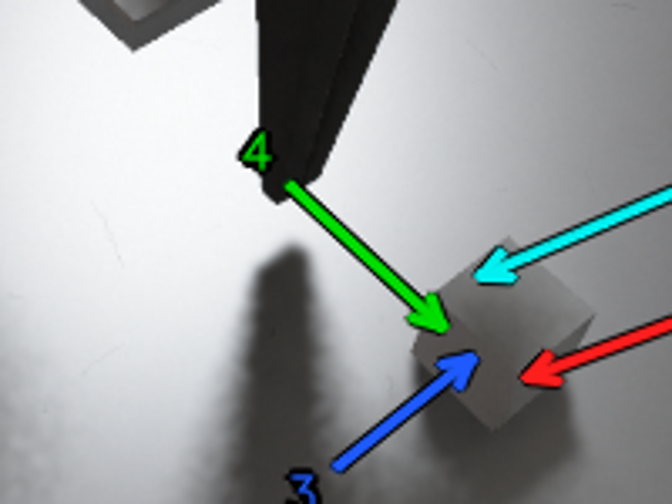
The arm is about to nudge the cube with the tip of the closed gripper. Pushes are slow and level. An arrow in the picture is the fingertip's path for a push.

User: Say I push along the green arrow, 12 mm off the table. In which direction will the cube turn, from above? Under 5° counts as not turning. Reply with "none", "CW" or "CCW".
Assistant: CCW
